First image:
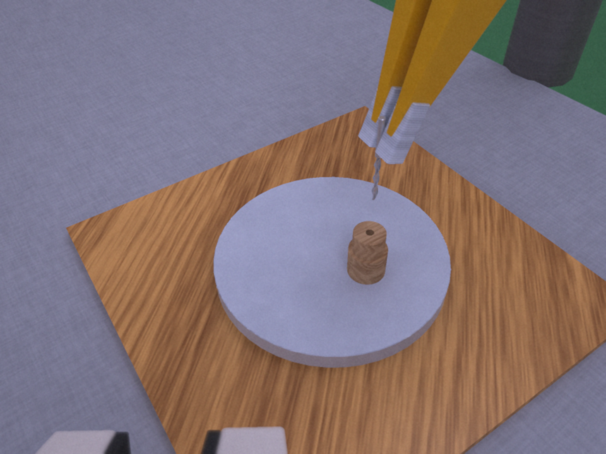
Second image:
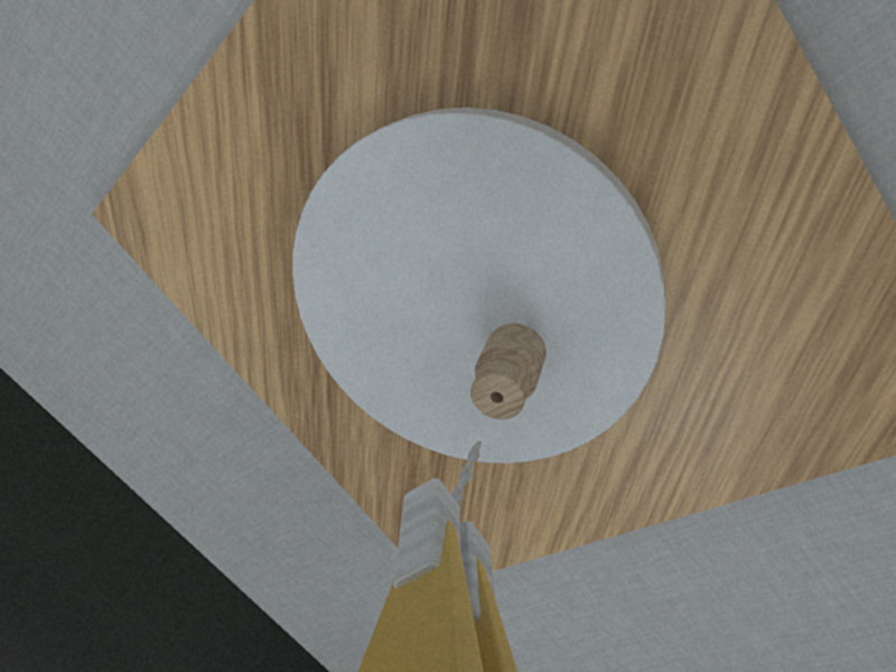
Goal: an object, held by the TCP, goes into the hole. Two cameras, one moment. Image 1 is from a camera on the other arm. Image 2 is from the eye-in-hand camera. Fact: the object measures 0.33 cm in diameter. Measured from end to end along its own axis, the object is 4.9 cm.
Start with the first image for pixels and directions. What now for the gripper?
It's lined up and straight, so push it straight in.
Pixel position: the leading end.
(374, 198)
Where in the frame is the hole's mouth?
(369, 232)
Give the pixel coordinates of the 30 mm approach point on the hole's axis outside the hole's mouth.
(374, 191)
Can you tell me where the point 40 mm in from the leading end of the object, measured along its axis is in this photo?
(380, 133)
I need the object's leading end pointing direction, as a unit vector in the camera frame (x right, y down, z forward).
[0.02, 0.70, 0.72]
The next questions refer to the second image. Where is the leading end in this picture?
(478, 444)
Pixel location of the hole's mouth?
(496, 397)
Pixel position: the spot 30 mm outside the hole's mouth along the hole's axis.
(472, 457)
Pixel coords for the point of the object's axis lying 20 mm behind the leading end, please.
(458, 492)
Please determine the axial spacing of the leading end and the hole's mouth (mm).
24.7 mm
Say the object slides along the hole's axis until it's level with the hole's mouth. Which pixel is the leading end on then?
(497, 396)
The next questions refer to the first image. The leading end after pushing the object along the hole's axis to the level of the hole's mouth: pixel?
(370, 231)
